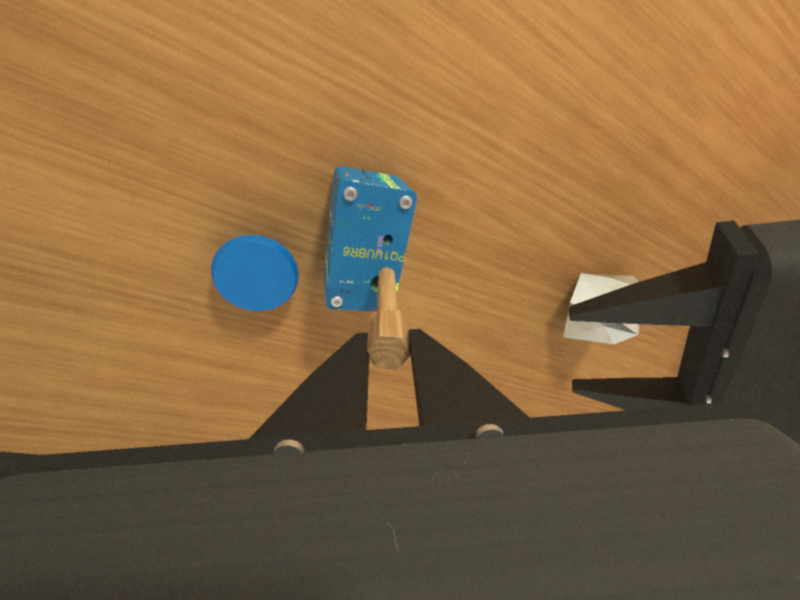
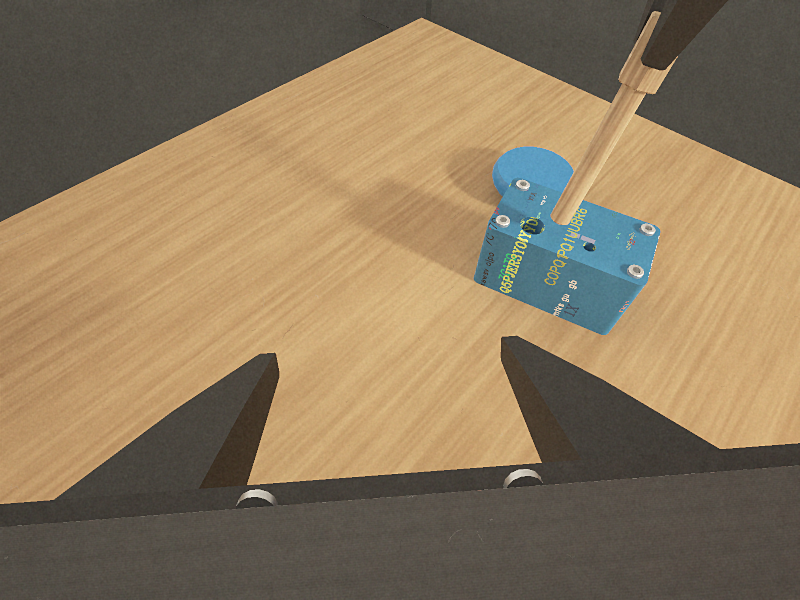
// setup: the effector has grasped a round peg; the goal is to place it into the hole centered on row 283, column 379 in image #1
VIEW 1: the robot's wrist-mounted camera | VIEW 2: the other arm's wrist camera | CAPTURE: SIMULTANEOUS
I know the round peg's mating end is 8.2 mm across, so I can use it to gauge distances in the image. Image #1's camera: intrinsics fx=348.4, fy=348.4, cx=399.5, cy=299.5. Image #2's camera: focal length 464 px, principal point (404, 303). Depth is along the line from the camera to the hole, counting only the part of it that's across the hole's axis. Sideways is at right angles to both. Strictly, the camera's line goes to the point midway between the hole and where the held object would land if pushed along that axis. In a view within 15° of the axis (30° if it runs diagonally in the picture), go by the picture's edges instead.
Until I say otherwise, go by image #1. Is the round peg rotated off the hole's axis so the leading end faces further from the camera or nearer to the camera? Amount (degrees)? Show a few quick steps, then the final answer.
If it were straight, the round peg would be seen about 28° from end-on
It's seen about 19° from end-on
Its back end leans 28 - 19 = 9° nearer to the camera, so its leading end points further from the camera
Answer: 9 deg further

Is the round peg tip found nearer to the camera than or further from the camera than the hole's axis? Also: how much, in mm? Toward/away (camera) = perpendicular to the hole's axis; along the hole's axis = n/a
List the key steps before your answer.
Image #1: leading end at (386, 274), hole at (379, 283)
Image #2: leading end at (559, 219), hole at (532, 225)
Let g be the gap along the axis, d the offset away from image #1's camera, and s the offset to the right in image #1
s ≈ 4.9 mm
In image #1 it looks -3.0 mm out along the axis: 0.48 g + 0.88 d - 0.02 s = -3.0
In image #2 it looks 5.5 mm out along the axis: 0.74 g - 0.29 d - 0.61 s = 5.5
Solving: g = 8.4 mm, d = -7.9 mm
Answer: 7.9 mm nearer
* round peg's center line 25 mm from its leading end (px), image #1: (387, 293)
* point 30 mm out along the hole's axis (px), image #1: (390, 313)
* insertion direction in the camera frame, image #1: [-0.21, -0.49, 0.84]
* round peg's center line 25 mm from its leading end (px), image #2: (589, 166)
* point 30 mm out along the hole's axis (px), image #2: (553, 168)
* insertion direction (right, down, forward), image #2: [-0.04, 0.58, 0.82]
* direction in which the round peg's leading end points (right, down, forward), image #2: [-0.21, 0.66, 0.72]
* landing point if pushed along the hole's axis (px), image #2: (553, 233)
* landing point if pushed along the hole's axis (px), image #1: (383, 268)
